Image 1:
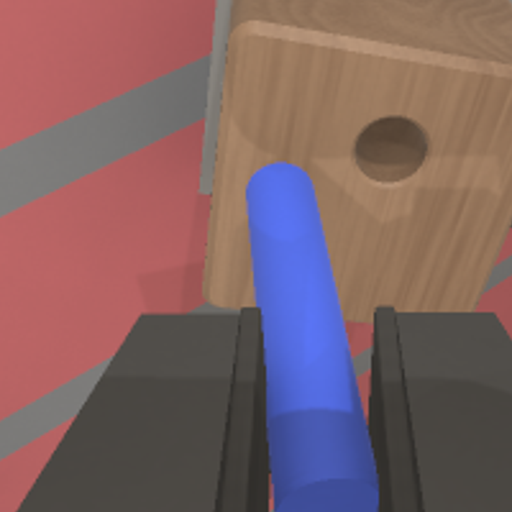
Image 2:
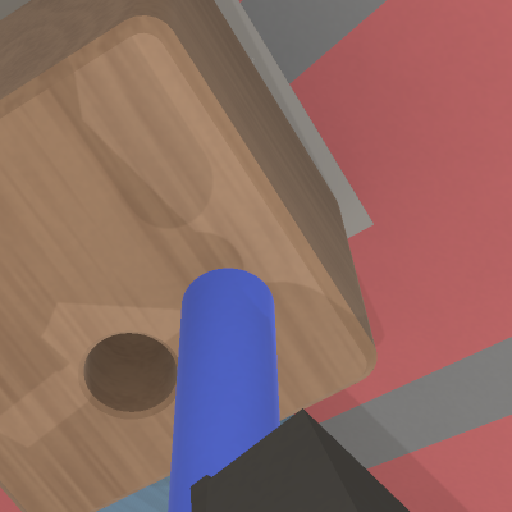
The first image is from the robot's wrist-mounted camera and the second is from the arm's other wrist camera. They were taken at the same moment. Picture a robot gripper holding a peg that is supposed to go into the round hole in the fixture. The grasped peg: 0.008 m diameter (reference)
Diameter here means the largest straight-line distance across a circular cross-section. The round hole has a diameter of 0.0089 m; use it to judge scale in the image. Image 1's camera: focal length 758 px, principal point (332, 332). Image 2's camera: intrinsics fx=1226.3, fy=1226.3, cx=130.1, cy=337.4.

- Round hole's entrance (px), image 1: (391, 153)
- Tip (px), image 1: (280, 193)
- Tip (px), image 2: (227, 307)
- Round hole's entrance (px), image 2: (130, 376)
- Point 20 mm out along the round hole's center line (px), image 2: (120, 509)
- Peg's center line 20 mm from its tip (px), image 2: (226, 457)
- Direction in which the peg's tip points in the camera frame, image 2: [0.07, -0.57, 0.82]
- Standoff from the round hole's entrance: 5.6 mm
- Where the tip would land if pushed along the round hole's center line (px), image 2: (226, 277)
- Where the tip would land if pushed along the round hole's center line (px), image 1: (279, 169)

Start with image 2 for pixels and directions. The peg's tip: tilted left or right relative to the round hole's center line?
Right

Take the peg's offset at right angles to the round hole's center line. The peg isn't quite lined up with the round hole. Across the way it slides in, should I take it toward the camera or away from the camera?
away

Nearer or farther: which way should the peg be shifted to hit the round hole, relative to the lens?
Farther

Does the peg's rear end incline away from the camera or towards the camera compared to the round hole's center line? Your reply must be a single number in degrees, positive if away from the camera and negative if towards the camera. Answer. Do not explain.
+3.7

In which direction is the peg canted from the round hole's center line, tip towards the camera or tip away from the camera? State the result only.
Towards

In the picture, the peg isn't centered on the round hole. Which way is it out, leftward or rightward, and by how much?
Rightward, 8.8 mm
